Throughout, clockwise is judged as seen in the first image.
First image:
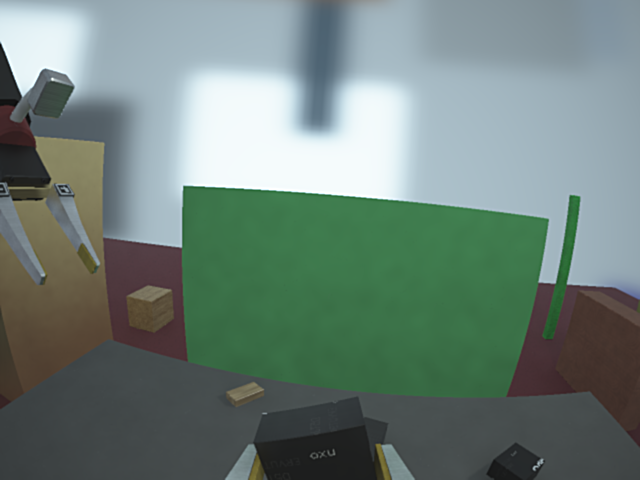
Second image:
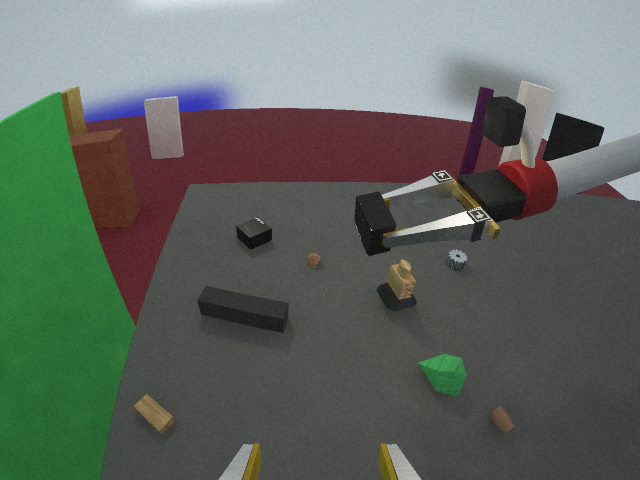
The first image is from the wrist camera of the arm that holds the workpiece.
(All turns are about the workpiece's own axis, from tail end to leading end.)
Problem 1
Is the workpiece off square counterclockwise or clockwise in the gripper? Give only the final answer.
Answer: counterclockwise
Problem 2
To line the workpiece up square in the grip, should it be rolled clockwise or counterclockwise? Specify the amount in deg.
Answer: clockwise, 12.7 degrees
